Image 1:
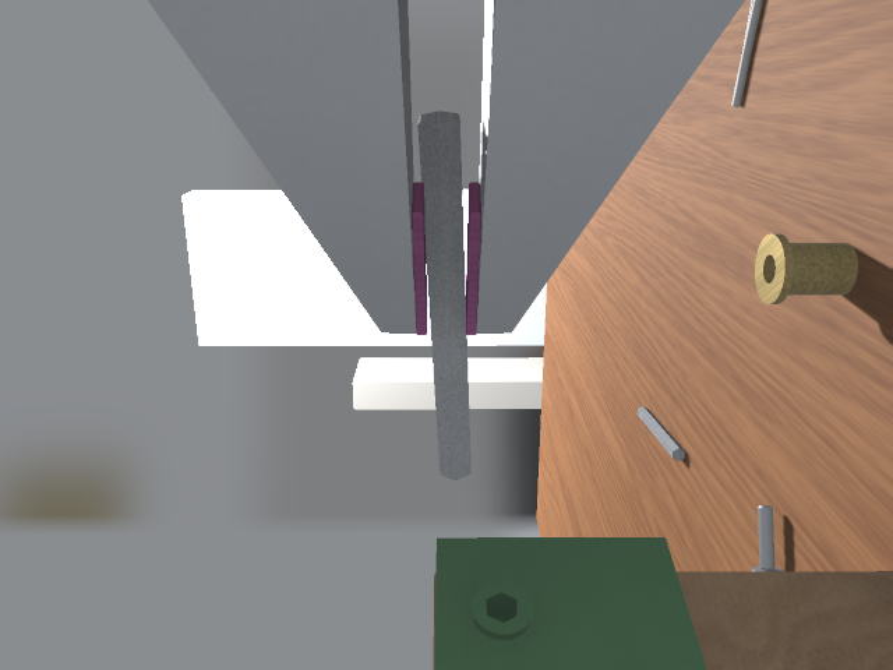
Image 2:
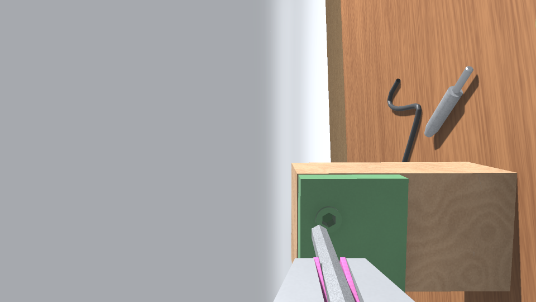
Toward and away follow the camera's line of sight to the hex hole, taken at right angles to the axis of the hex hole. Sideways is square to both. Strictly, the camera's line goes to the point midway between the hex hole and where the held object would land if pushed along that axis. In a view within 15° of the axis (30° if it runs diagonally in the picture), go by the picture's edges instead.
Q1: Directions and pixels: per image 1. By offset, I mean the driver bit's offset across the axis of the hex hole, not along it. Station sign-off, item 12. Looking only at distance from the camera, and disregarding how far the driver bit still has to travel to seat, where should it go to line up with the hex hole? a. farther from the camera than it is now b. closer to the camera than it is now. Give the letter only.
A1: b

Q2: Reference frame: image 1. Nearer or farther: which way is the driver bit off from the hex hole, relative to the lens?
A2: Farther

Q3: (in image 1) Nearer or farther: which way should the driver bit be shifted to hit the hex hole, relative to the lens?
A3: Nearer

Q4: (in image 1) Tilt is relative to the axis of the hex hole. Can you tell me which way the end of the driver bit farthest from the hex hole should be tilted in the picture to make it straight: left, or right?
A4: Right

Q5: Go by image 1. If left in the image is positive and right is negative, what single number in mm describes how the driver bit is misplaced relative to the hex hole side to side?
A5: +8.7 mm

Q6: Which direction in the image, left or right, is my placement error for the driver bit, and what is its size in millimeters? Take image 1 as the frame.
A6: Left, 8.7 mm

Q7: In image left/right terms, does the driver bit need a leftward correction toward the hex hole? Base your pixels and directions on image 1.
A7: No
